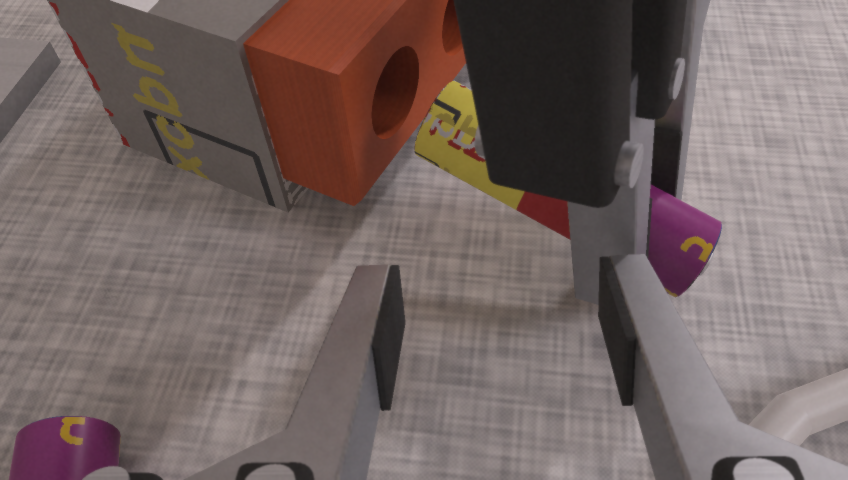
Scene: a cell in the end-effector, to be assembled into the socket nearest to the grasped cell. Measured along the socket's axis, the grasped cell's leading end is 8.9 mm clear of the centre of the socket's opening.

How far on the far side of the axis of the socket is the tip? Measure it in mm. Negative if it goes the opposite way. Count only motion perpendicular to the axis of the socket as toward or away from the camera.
-2
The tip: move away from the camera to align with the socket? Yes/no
yes
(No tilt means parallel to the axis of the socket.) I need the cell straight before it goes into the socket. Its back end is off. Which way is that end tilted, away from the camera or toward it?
Away from the camera.
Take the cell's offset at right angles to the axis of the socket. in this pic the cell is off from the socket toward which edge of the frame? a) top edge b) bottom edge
b
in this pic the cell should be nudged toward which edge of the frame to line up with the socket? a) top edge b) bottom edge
a
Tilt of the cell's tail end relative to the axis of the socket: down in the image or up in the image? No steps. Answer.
down
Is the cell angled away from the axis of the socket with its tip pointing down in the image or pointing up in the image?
up
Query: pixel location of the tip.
(433, 117)
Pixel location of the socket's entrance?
(396, 93)
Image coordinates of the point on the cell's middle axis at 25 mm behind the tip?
(562, 186)
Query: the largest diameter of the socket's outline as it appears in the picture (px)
96
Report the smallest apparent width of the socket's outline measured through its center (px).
40
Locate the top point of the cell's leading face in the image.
(453, 79)
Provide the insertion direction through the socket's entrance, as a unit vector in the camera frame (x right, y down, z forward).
[-0.88, -0.35, 0.33]
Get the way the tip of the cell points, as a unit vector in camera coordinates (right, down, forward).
[-0.86, -0.49, 0.14]
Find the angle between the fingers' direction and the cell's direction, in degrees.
112.3
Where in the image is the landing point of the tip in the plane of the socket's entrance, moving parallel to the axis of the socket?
(389, 102)
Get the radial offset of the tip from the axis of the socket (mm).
3
